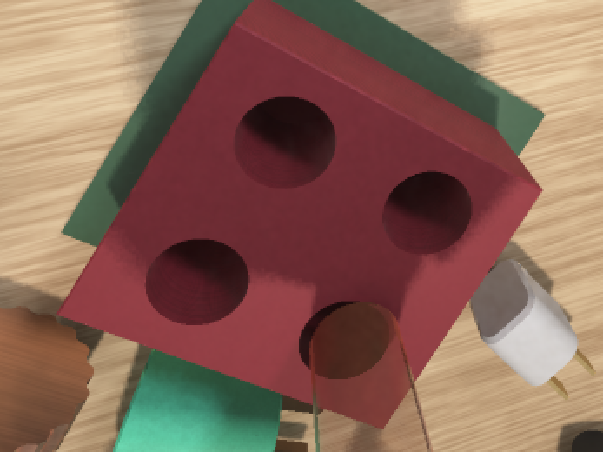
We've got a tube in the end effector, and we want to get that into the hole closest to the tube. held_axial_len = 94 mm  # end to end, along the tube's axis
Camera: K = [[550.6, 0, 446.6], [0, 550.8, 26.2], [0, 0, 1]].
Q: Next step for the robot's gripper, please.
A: Tilt the tube's rear end 4.5° left, pivoting on its tip. Move the tube 2.7 mm left and 2.8 mm away from the camera. Then slide it straight in.
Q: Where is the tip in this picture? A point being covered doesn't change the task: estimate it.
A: [355, 339]
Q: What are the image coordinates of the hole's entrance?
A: [344, 340]
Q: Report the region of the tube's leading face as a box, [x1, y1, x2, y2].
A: [314, 303, 394, 374]
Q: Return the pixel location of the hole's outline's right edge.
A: [389, 333]
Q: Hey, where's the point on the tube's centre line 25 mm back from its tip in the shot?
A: [369, 427]
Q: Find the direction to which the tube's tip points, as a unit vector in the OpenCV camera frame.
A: [-0.28, -0.21, 0.94]
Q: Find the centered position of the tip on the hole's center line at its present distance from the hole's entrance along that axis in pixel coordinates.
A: [345, 350]
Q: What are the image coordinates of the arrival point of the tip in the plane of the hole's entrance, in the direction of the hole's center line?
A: [354, 329]
